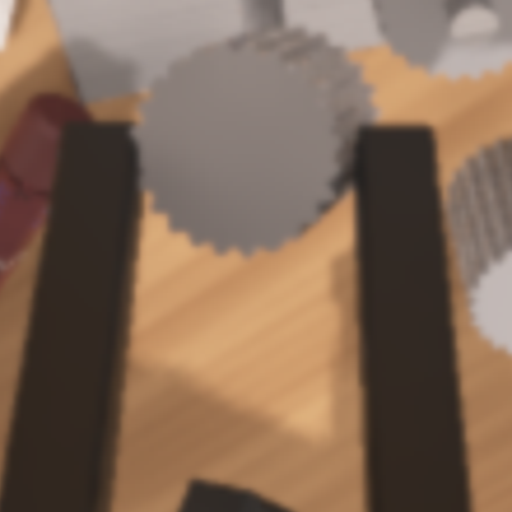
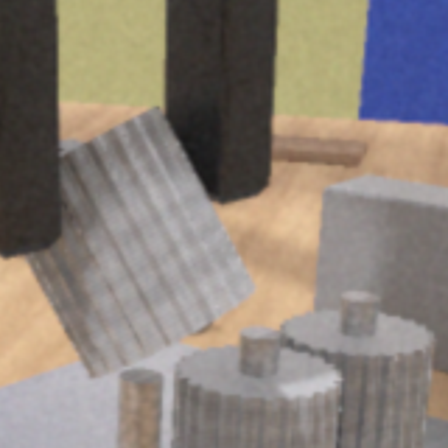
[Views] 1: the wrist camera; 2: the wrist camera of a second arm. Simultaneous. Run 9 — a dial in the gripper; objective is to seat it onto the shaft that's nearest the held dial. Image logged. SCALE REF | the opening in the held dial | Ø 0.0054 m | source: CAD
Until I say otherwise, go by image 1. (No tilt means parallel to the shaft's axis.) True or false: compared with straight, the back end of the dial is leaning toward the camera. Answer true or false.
true
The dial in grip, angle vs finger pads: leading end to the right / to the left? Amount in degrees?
13° right
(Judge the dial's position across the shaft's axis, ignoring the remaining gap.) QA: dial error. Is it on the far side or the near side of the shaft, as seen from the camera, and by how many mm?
Far side, 3 mm
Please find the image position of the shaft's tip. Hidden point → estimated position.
[268, 67]
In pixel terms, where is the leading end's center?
[286, 120]
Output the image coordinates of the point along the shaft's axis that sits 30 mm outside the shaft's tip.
[287, 241]
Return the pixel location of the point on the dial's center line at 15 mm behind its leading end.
[253, 139]
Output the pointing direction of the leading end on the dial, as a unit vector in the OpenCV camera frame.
[0.22, -0.14, 0.97]
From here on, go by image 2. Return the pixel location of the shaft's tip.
[141, 375]
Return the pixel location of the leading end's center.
[172, 332]
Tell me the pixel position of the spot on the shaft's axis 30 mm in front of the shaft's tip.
[151, 110]
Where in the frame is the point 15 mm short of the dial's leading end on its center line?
[107, 213]
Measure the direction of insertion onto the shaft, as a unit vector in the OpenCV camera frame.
[-0.01, 0.94, 0.33]
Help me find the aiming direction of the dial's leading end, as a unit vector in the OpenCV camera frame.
[0.48, 0.87, 0.08]
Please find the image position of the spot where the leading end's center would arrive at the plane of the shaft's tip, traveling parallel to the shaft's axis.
[170, 381]
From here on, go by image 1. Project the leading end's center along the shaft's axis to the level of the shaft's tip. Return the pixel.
[283, 90]
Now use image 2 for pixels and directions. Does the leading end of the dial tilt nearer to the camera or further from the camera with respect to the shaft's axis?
Nearer
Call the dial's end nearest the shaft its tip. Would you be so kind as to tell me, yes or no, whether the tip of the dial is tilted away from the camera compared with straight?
No
